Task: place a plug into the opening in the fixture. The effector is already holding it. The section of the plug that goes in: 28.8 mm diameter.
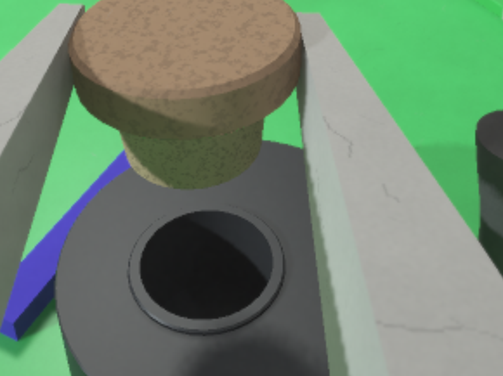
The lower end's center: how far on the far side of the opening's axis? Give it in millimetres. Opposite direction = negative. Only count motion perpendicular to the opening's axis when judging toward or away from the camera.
-2
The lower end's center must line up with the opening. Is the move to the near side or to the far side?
far side
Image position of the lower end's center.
(193, 139)
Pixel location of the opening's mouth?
(206, 260)
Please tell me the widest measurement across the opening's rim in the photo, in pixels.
134 px
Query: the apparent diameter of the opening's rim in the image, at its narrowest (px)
108 px
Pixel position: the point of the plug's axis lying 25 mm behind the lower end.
(184, 27)
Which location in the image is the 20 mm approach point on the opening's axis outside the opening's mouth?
(201, 191)
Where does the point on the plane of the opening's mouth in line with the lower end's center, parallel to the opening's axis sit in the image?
(203, 269)
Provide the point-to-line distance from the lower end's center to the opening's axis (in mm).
2 mm
